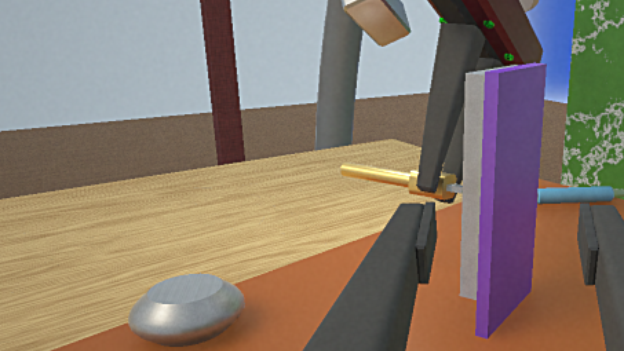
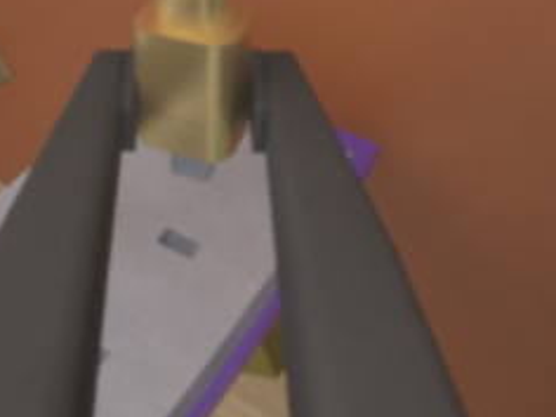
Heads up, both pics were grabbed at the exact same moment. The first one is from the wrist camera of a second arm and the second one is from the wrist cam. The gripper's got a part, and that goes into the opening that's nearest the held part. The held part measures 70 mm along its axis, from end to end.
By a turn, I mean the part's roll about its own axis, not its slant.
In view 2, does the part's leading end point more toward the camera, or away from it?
Away
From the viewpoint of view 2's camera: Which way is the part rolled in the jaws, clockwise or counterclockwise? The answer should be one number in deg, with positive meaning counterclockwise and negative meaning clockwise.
-22
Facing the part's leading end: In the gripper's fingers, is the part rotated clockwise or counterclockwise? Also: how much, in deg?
22° counterclockwise
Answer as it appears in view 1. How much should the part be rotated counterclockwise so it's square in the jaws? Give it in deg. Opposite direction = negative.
-22
